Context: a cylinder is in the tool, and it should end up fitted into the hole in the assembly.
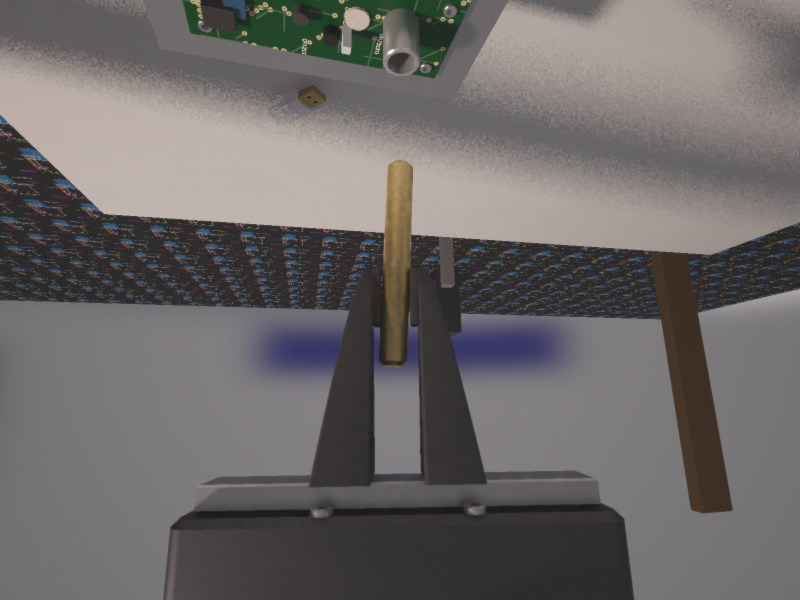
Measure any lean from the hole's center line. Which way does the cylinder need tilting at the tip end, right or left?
Left
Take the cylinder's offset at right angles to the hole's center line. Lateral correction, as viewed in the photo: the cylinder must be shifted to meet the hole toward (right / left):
Right
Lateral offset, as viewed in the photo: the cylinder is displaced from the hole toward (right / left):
Left
